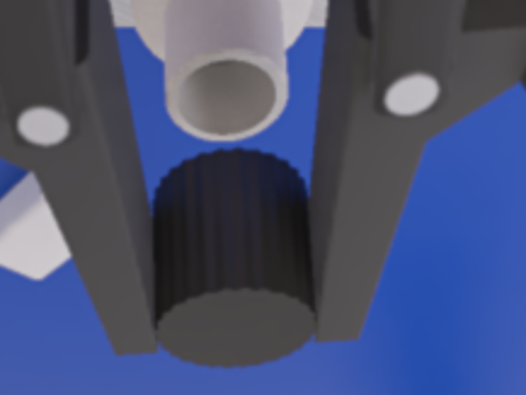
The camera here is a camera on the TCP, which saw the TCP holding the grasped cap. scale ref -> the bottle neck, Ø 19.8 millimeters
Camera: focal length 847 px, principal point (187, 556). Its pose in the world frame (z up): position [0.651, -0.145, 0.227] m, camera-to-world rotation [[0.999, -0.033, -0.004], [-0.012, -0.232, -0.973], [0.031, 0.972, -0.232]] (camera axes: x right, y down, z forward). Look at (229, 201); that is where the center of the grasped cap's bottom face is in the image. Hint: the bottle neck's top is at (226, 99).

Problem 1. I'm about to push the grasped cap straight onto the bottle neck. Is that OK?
Yes. It's lined up and straight, so push it straight on.
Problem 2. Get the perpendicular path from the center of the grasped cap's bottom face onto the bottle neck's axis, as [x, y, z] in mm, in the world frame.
[0.3, 0.1, 0.0]
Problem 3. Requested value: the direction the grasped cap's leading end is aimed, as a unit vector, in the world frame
[0.00, 0.00, -1.00]
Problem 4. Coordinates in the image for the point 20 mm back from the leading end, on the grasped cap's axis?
(235, 316)
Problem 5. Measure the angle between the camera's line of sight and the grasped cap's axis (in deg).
54°
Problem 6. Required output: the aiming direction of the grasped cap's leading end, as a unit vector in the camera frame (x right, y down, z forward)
[-0.03, -0.97, 0.23]
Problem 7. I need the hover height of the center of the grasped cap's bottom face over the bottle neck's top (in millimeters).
18.9 mm
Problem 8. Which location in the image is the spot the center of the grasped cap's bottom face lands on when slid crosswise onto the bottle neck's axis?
(231, 201)
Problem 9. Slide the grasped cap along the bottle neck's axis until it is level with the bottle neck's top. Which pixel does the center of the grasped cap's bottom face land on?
(224, 99)
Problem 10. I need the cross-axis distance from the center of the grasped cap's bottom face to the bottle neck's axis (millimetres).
0.3 mm
